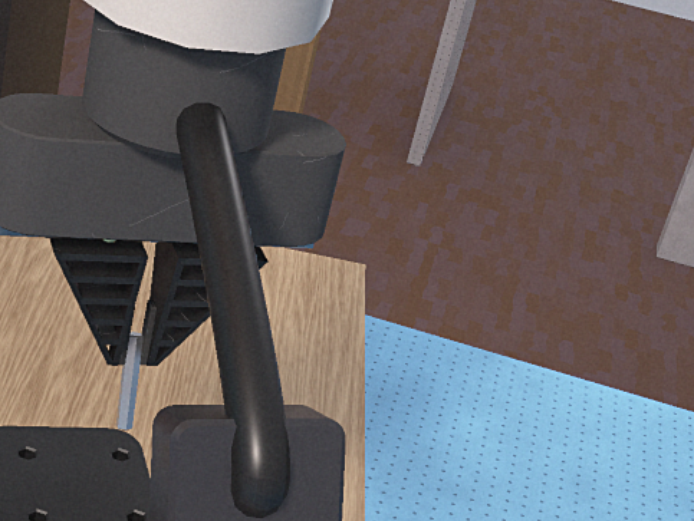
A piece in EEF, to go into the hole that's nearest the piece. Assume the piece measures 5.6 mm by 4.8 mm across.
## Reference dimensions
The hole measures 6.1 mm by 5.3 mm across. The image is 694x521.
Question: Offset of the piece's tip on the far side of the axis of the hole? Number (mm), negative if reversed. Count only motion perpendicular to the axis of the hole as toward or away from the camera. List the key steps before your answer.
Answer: Tip at (124, 427), hole at (120, 454)
Gap along the axis ≈ 12.0 mm
Pushed straight in, it lands at (118, 457)
Its miss has a component of 2.9 px to the near side
Scale that way ≈ 1.82 px/mm
Offset = 2.9 / 1.82 = 1.6 mm
=> -1.6

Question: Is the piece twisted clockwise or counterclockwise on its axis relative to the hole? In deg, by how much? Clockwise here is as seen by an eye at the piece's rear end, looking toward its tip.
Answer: Unclear from this view: probably between 18° clockwise and 16° counterclockwise. A closer look or another angle would help.

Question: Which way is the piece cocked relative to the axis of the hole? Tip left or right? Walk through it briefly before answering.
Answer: Tip at (124, 427)
30 mm back along its center line: (134, 338)
If it were straight, that would be at (138, 349)
The difference has a component of 5.7 px left
At about 3.18 px/mm, that's 5.7 / 3.18 = 1.8 mm
Its rear end leans asin(1.8 / 30) = 3° that way, so its tip points right
=> Right

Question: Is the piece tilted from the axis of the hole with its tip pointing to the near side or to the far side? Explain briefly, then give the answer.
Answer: If it were straight, the piece would be seen about 55° from end-on
It's seen about 71° from end-on
Its rear end leans 71 - 55 = 16° to the far side, so its tip points to the near side
=> Near side
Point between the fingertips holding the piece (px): (130, 361)
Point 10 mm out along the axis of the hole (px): (124, 429)
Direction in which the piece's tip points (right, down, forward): [-0.12, 0.96, 0.24]
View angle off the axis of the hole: 54°
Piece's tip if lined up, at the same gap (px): (125, 425)
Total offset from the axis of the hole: 1.6 mm
